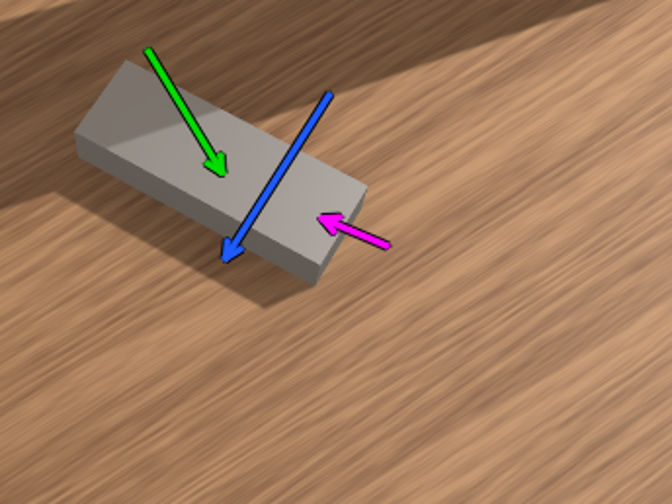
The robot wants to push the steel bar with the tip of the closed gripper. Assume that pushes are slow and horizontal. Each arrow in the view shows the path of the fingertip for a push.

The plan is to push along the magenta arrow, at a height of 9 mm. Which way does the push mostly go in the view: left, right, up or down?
left

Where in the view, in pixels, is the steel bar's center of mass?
[218, 170]

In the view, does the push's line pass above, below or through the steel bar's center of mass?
Through it

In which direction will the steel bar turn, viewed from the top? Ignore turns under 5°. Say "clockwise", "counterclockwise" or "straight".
straight
